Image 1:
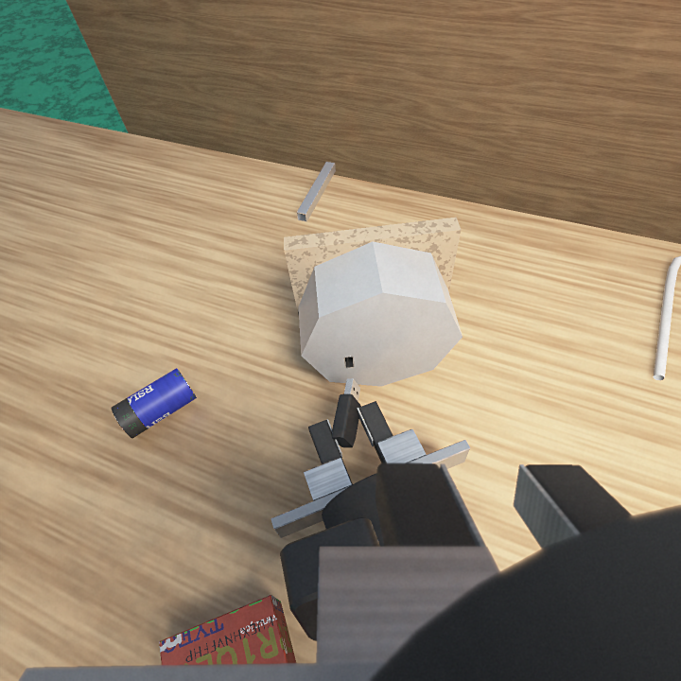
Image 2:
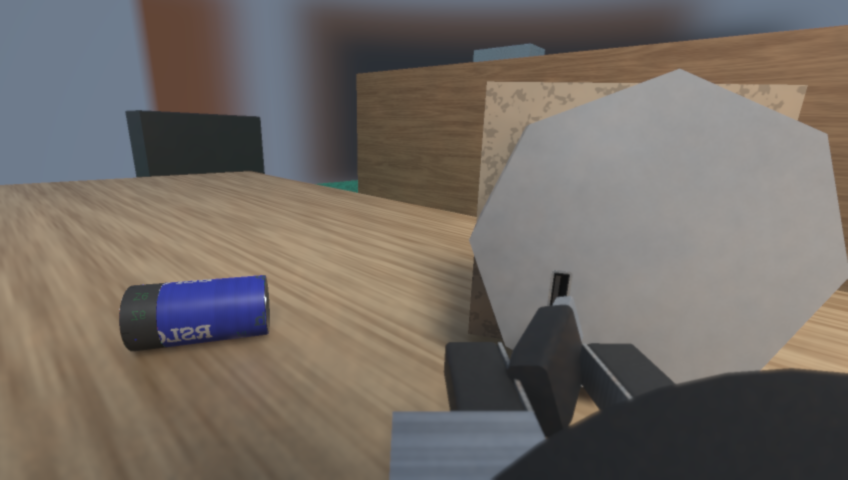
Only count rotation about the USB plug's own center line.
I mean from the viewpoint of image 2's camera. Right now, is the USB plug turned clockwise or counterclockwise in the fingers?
Counterclockwise
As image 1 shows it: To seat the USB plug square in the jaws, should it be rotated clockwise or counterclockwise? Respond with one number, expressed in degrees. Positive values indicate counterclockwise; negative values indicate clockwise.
-22
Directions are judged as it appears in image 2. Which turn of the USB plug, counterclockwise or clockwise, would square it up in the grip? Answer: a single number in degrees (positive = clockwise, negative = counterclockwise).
+22
